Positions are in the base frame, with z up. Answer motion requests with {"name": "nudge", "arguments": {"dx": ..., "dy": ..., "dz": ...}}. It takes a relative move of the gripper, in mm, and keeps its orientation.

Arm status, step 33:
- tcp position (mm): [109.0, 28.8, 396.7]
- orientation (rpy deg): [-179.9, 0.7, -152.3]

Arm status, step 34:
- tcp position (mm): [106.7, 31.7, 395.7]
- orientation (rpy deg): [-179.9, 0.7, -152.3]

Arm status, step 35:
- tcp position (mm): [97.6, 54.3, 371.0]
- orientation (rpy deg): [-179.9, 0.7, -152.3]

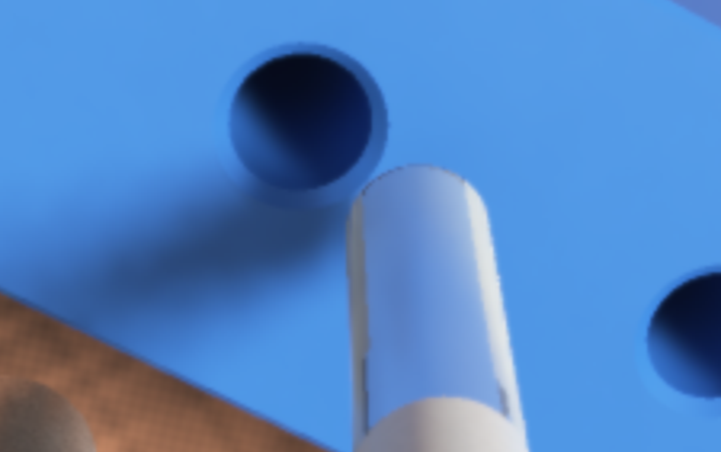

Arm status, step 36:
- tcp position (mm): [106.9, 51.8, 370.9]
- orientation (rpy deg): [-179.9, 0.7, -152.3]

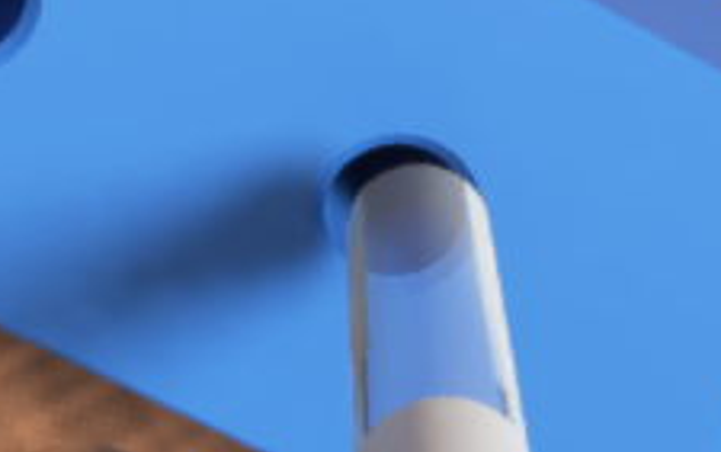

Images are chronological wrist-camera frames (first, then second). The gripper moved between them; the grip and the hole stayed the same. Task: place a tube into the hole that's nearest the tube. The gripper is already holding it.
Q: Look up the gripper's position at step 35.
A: [97.6, 54.3, 371.0]
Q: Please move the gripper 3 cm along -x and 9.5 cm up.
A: {"name": "nudge", "arguments": {"dx": -30.0, "dy": 0.0, "dz": 95.0}}
